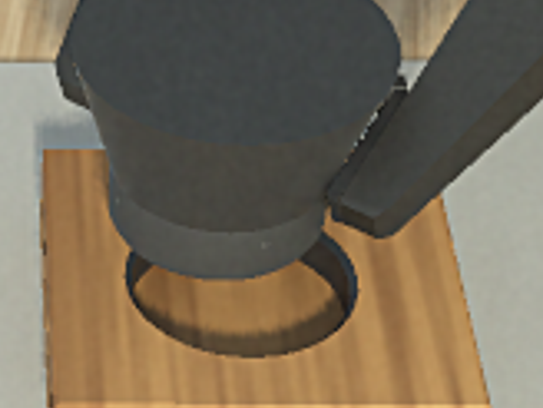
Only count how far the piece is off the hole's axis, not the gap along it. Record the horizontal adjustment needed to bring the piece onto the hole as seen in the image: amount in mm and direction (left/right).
4.6 mm right
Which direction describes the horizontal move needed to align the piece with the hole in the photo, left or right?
Right
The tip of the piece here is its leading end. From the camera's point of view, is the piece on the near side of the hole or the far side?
The far side.
